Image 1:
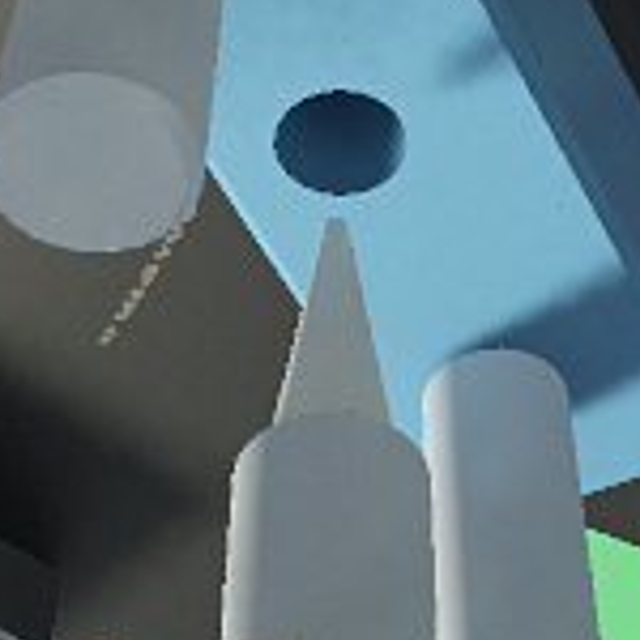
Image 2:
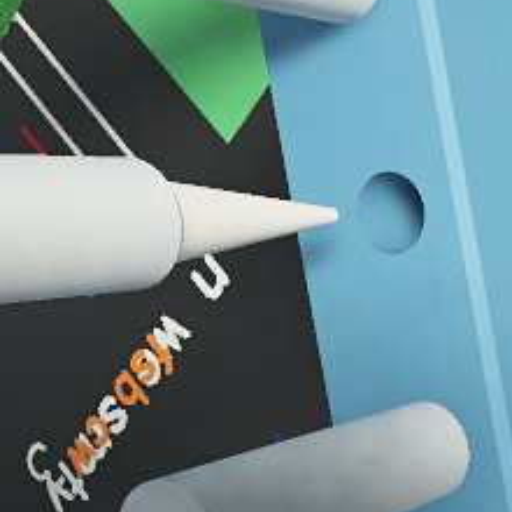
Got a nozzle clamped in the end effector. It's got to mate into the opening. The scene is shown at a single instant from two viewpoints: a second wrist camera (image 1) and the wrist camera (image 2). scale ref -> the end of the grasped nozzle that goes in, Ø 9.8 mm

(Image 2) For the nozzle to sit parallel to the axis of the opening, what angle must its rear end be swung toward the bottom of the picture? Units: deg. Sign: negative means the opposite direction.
0

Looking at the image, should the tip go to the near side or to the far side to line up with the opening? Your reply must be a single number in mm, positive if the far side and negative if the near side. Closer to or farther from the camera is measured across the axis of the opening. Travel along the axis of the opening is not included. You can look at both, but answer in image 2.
0
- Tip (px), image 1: (336, 226)
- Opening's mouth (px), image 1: (340, 143)
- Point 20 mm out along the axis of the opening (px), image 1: (338, 306)
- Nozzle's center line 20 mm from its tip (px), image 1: (333, 411)
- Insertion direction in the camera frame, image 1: [0.01, -0.50, 0.87]
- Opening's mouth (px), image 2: (390, 213)
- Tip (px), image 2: (332, 215)
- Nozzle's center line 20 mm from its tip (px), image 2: (189, 221)
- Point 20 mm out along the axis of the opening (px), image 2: (269, 218)
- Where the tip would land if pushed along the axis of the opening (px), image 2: (392, 213)
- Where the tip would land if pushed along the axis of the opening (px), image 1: (337, 144)
